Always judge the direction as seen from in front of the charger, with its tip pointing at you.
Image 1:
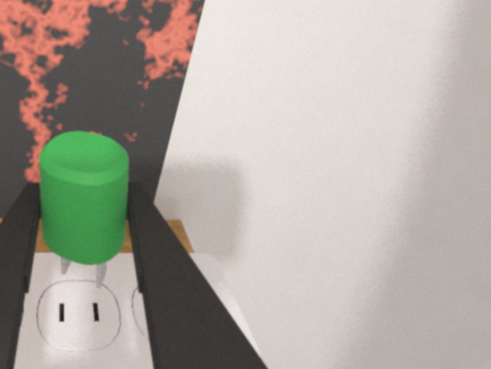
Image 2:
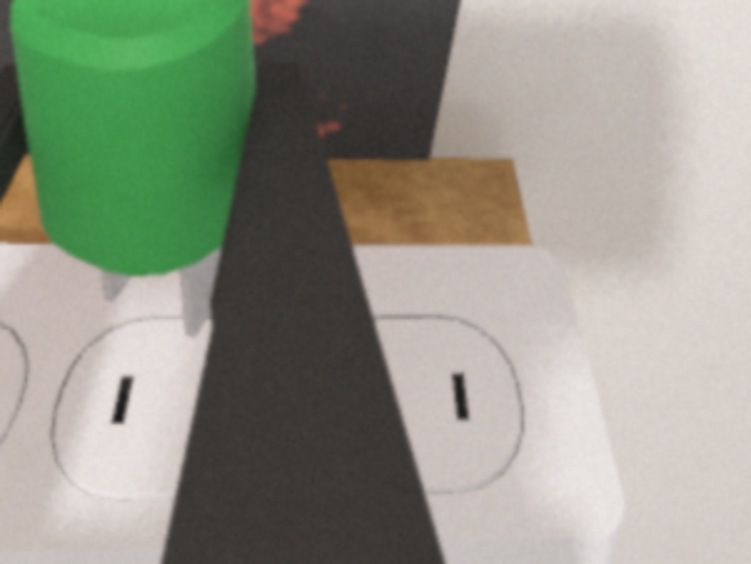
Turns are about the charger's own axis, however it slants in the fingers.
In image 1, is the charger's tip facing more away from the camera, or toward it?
away

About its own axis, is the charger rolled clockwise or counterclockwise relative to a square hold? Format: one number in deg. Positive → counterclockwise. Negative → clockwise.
22
